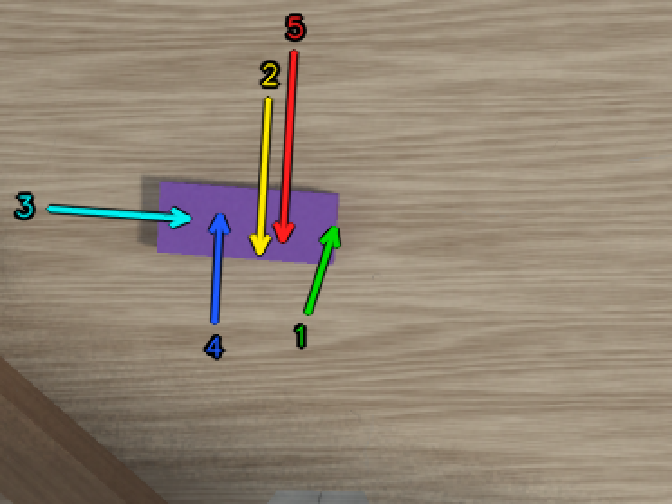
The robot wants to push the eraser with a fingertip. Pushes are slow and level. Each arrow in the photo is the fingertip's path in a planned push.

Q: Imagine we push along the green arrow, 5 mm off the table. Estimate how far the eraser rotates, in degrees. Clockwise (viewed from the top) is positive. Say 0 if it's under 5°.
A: -29
